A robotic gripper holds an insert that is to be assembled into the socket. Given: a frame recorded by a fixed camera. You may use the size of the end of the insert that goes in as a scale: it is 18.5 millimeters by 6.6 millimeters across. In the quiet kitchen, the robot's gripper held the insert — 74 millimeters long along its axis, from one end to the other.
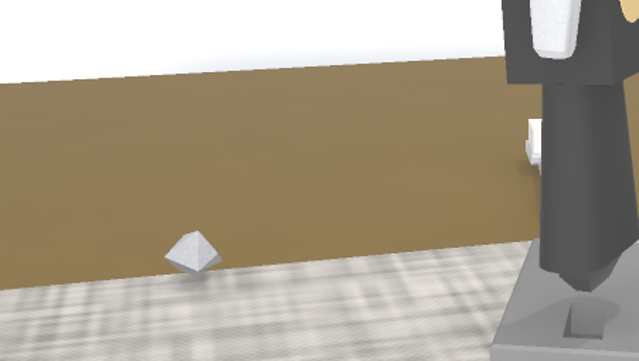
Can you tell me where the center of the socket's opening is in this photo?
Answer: (586, 319)
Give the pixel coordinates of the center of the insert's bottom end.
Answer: (592, 283)
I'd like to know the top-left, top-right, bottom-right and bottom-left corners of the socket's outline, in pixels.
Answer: (571, 301), (608, 303), (602, 339), (562, 337)
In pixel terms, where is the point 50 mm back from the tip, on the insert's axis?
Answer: (581, 46)
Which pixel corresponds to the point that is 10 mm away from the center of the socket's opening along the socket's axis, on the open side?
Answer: (587, 275)
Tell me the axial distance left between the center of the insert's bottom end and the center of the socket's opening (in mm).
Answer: 6.7 mm
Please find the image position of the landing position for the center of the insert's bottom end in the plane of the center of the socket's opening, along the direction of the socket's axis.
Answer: (591, 312)
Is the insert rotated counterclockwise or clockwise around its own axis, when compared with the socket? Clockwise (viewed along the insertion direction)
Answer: clockwise
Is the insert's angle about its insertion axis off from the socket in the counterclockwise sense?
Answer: No.
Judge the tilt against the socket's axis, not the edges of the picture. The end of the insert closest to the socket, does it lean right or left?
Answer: It leans right.
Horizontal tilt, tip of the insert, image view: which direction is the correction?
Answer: Left
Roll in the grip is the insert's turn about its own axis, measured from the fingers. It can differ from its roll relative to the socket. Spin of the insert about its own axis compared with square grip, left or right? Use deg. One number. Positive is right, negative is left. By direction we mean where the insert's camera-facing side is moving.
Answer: 0
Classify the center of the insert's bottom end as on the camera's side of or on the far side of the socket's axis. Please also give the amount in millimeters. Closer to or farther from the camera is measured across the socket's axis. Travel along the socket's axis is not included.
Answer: far side, 4.0 mm
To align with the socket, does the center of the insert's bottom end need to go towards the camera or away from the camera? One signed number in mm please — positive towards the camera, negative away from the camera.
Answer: 4.0
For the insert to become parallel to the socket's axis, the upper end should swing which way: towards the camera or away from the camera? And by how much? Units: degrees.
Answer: towards, 1 degree
